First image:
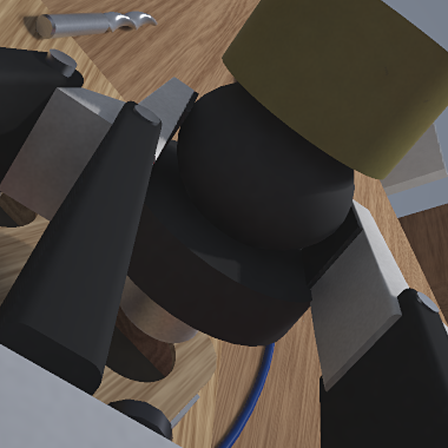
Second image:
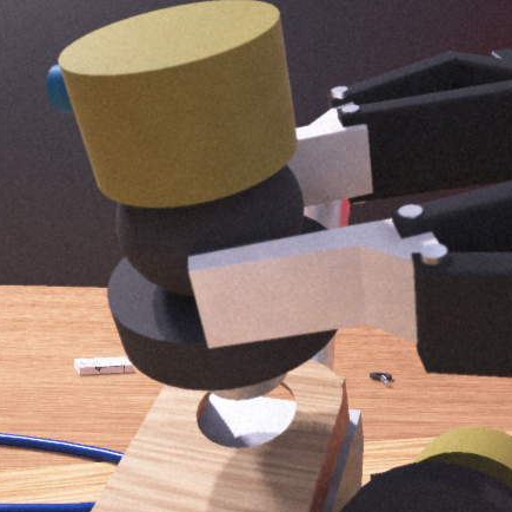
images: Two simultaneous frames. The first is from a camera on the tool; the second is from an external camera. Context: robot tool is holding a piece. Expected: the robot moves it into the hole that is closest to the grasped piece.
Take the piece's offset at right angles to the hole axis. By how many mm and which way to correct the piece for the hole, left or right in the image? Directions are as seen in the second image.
2 mm left
